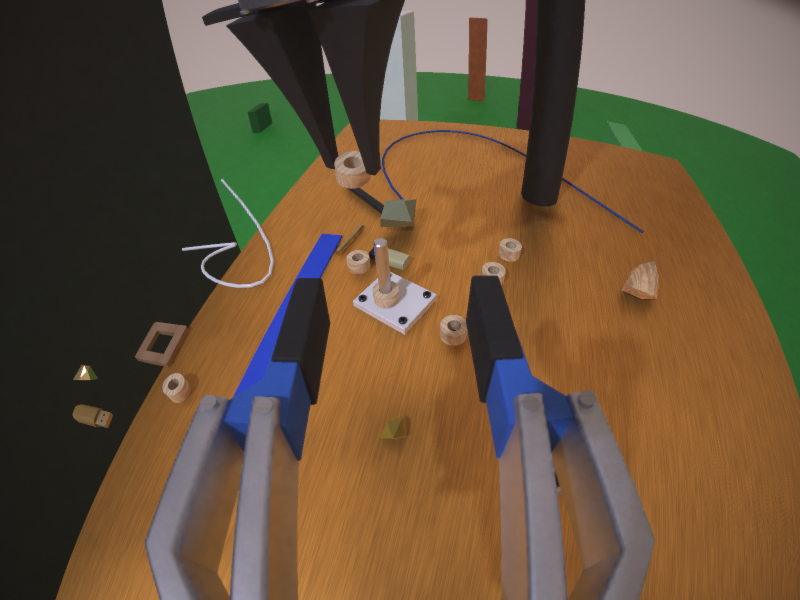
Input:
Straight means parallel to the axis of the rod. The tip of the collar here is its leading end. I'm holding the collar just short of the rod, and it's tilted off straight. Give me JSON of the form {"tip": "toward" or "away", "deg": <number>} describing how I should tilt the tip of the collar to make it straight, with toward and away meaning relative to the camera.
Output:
{"tip": "toward", "deg": 16}
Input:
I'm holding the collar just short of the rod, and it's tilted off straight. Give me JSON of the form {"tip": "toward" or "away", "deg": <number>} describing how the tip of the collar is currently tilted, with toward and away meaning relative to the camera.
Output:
{"tip": "away", "deg": 16}
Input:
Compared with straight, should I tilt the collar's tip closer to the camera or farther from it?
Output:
Closer to the camera.
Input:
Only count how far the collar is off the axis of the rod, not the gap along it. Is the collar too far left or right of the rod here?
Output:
left
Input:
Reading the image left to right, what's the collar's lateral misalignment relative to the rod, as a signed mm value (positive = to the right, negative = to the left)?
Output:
-11.0 mm
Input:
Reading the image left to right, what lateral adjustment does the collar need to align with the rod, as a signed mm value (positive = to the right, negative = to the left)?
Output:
+11.0 mm
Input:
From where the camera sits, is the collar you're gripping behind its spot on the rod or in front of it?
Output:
In front
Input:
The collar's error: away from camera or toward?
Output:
Toward the camera.
